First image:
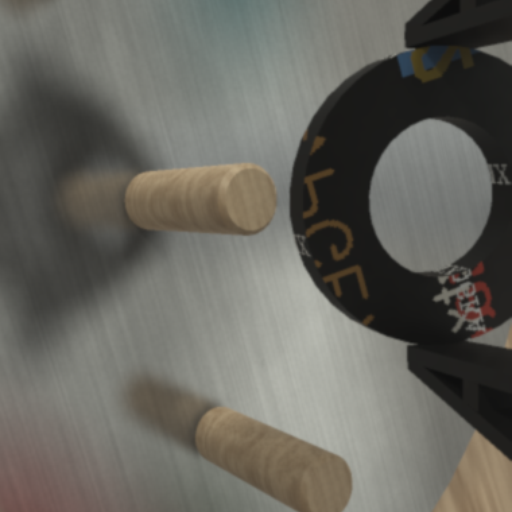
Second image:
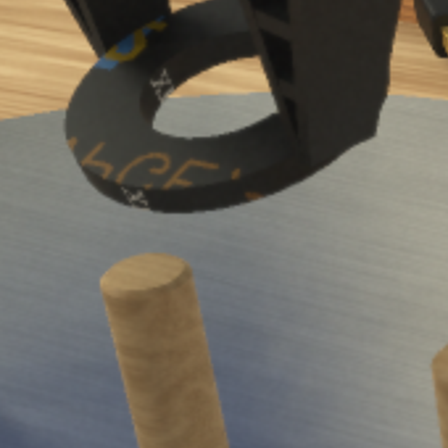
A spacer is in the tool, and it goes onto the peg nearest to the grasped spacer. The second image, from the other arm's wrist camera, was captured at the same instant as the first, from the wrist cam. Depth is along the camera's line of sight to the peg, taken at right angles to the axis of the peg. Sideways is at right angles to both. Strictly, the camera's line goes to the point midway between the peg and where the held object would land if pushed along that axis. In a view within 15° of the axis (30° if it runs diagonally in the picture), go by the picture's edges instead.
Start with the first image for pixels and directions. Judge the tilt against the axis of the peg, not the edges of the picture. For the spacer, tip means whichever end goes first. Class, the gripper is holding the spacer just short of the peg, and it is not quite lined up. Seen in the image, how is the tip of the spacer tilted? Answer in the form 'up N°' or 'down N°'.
up 3°
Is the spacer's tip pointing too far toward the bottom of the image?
No
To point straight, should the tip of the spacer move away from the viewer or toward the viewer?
toward
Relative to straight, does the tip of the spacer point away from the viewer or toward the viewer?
away
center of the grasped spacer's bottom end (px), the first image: [423, 195]
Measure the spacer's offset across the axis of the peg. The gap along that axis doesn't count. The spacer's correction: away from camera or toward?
Toward the camera.
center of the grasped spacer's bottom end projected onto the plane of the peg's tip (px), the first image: [335, 197]
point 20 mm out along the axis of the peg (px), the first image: [345, 198]
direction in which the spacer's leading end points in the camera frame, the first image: [-0.16, -0.07, 0.98]
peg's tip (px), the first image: [251, 199]
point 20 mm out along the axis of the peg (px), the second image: [114, 135]
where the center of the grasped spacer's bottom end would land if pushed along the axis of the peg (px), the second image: [257, 223]
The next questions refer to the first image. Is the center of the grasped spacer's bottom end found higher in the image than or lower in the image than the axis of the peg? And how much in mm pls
higher, 0.1 mm
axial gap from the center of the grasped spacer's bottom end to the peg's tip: 17.5 mm
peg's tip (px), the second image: [144, 271]
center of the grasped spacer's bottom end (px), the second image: [235, 108]
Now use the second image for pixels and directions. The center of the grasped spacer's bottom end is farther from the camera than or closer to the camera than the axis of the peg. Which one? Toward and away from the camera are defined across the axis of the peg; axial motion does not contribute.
farther
